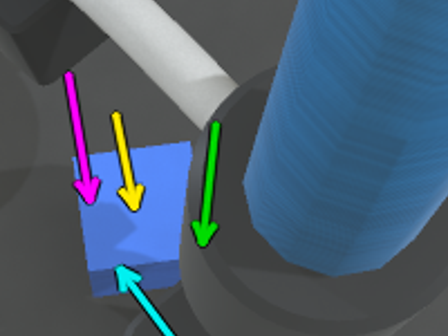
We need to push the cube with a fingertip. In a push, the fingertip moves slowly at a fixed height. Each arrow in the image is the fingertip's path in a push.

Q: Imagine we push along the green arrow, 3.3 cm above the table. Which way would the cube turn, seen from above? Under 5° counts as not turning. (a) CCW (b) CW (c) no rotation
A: b

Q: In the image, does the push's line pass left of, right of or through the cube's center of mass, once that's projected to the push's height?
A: Right of it

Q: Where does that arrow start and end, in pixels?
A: From [215, 124] to [202, 242]
